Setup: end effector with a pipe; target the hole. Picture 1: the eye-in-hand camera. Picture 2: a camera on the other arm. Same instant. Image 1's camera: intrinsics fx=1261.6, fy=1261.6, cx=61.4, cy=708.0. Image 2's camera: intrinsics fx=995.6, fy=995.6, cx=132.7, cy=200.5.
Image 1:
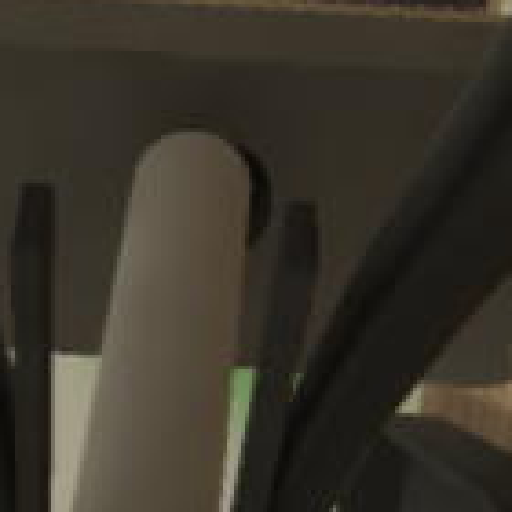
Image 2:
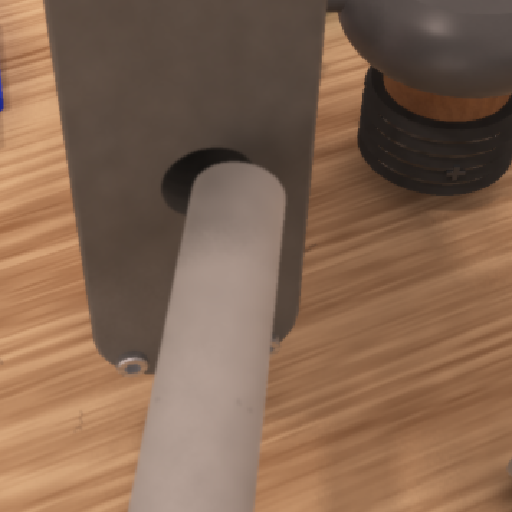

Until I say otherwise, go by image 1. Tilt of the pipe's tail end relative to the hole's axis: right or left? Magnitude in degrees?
2° left

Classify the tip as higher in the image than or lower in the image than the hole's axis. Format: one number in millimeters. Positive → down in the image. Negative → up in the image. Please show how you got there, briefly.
Tip at (191, 187), hole at (212, 203)
Gap along the axis ≈ 5.5 mm
Pushed straight in, it lands at (193, 174)
Its miss has a component of 29.3 px up in the image
Scale that way ≈ 9.91 px/mm
Offset = 29.3 / 9.91 = 3.0 mm
=> -3.0

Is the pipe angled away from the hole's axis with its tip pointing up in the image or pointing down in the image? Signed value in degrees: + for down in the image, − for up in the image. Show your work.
Tip at (191, 187)
30 mm back along its center line: (165, 374)
If it were straight, that would be at (181, 277)
The difference has a component of 103.1 px down in the image
At about 11.55 px/mm, that's 103.1 / 11.55 = 8.9 mm
Its tail end leans asin(8.9 / 30) = 17° that way, so its tip points up in the image
=> -17
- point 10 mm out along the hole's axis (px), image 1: (211, 229)
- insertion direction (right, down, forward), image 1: [0.11, -0.58, 0.80]
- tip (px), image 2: (238, 196)
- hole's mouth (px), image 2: (208, 183)
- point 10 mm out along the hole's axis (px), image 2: (222, 238)
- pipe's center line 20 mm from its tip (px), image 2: (219, 319)
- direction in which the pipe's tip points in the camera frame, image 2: [0.18, -0.69, 0.70]
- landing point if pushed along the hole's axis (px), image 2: (230, 167)

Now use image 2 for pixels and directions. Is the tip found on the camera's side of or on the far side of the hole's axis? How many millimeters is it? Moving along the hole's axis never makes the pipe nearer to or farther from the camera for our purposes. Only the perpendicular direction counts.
1.8 mm to the camera's side

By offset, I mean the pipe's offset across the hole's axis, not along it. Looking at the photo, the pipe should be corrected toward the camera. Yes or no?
No
